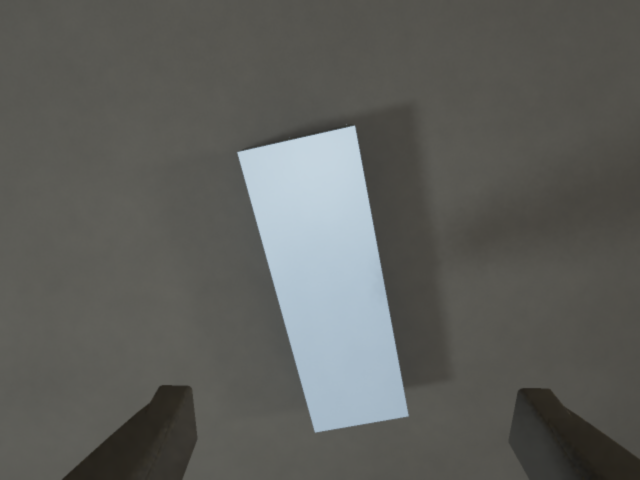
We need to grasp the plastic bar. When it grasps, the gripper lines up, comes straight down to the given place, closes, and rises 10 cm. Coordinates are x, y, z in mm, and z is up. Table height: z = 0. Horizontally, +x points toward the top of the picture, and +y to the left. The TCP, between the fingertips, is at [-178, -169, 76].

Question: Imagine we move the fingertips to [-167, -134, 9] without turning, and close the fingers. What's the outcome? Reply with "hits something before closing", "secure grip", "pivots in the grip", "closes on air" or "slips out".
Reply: hits something before closing

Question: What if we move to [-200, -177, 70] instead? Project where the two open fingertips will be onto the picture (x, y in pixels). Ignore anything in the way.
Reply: [231, 456] and [517, 459]

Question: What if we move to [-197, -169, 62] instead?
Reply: [213, 430] and [485, 432]
